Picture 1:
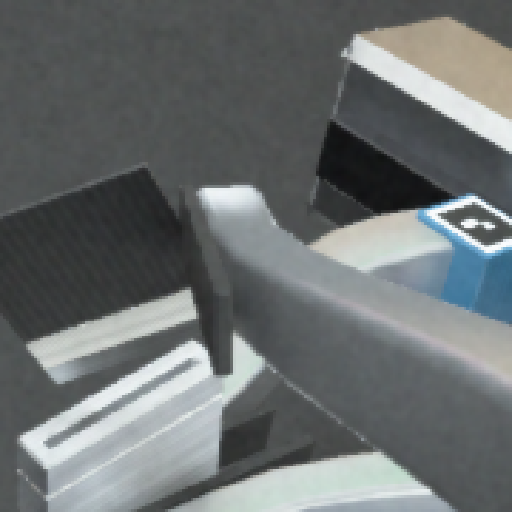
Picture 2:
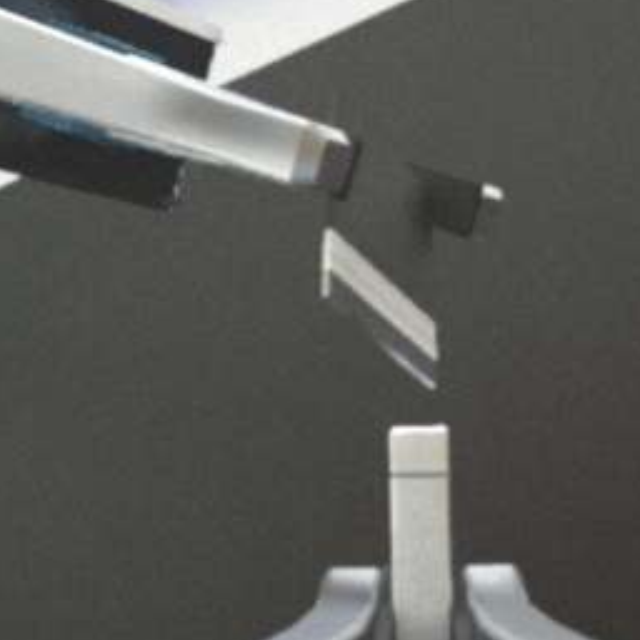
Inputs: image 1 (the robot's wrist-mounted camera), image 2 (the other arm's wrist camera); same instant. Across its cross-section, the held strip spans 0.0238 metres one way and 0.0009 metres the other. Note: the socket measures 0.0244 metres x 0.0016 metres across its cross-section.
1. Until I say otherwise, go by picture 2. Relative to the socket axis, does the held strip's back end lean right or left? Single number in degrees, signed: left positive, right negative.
-1
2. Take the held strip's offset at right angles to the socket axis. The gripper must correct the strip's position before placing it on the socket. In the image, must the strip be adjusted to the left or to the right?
To the right
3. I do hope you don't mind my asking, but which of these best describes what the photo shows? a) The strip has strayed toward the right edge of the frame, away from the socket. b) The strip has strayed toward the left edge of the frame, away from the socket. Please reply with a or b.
b
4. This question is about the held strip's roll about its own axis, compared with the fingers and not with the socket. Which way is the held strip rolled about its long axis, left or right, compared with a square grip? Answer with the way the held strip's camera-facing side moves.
Right
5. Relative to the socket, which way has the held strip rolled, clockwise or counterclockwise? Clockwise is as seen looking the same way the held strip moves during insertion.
Clockwise
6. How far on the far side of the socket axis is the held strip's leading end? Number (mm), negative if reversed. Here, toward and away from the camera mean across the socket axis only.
+0.2
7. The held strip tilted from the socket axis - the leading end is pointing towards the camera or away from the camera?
Towards
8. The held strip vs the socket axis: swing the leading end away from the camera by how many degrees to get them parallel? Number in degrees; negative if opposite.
+26
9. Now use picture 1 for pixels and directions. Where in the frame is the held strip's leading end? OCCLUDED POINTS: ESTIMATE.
(146, 351)
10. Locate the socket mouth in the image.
(123, 399)
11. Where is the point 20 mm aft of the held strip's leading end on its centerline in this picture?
(87, 266)
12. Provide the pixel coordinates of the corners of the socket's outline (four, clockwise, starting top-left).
(43, 439), (191, 355), (199, 362), (50, 447)
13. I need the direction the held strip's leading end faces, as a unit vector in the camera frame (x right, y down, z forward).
[0.35, 0.61, 0.72]
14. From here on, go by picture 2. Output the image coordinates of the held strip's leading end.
(382, 344)
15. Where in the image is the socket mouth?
(419, 437)
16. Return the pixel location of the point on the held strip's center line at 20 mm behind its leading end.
(383, 219)
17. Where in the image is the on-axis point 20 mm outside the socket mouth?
(416, 278)
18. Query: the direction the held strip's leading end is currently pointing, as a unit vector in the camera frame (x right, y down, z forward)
[0.03, 0.87, -0.50]
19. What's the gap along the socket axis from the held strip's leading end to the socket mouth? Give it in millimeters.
11.8 mm
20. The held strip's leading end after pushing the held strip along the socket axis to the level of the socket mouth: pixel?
(383, 437)
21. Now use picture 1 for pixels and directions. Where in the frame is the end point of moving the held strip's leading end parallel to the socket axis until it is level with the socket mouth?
(144, 420)
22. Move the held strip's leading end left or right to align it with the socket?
Left
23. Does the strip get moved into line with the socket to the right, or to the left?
left
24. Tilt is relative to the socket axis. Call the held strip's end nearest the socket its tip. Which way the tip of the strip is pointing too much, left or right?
It points too much to the right.
